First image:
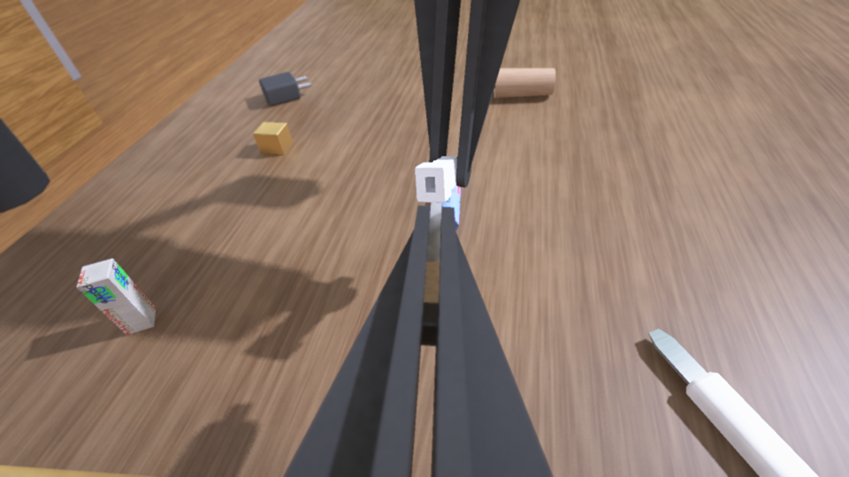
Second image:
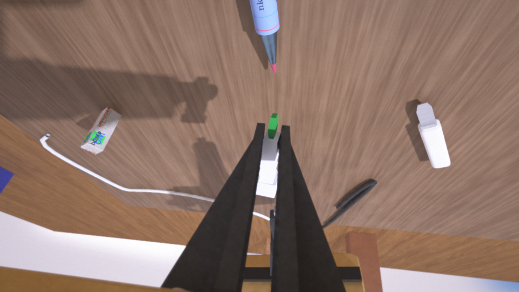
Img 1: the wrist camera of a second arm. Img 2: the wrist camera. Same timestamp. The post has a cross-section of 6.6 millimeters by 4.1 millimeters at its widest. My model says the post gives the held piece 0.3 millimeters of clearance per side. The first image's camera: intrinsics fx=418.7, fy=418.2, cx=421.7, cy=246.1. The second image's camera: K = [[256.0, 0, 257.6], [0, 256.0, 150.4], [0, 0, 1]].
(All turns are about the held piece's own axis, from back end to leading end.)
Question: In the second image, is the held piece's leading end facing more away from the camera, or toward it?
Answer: away
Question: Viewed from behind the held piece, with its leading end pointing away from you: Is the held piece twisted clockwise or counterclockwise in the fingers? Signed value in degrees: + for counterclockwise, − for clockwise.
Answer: -8
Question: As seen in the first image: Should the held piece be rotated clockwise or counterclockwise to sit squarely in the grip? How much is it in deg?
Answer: clockwise, 8°
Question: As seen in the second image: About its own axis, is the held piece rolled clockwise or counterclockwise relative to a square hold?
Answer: clockwise
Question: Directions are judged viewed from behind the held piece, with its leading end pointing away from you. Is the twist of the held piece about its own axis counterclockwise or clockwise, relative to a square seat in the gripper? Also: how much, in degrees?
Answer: clockwise, 8°
